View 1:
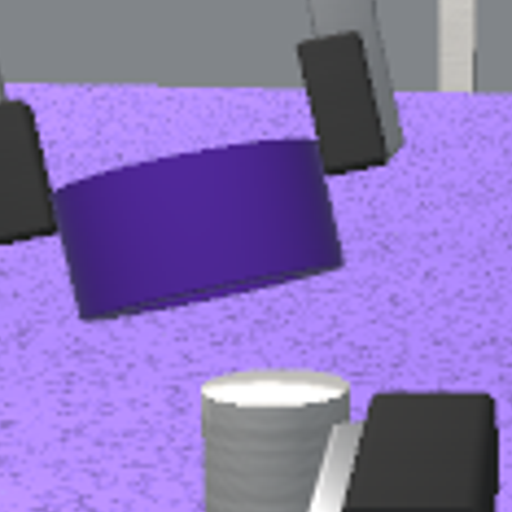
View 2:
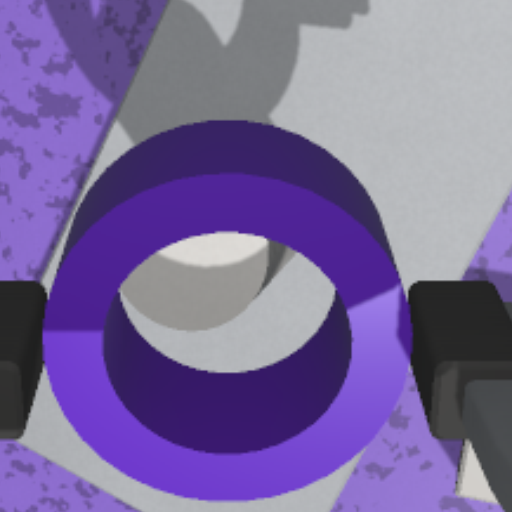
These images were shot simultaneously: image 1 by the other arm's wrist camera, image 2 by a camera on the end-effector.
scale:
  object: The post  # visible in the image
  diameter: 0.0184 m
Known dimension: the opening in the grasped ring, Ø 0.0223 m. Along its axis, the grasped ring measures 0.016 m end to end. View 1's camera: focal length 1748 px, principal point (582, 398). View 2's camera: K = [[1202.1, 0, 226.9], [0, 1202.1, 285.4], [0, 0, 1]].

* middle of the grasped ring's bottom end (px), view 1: (215, 294)
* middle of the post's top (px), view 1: (275, 386)
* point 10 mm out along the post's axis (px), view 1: (273, 308)
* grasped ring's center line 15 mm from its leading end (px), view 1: (187, 175)
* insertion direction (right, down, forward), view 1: [-0.02, 0.97, 0.26]
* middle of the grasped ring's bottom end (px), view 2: (227, 276)
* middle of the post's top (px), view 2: (187, 250)
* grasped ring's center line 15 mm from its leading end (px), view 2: (227, 344)
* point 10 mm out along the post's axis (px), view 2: (164, 267)
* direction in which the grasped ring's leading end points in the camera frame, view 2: [0.00, -0.42, 0.91]
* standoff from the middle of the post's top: 11.9 mm
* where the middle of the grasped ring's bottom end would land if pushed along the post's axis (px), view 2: (249, 256)
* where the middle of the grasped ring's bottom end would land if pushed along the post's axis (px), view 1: (218, 387)
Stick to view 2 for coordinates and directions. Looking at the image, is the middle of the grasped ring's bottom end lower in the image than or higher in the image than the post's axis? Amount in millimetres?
lower, 0.3 mm
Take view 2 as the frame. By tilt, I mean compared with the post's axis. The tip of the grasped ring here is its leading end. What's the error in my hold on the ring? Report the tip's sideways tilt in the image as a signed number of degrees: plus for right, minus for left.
-12°
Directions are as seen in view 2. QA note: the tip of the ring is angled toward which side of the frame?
Left
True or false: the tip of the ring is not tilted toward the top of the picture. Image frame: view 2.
False
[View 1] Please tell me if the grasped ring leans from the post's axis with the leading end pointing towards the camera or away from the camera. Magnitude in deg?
towards, 14 degrees
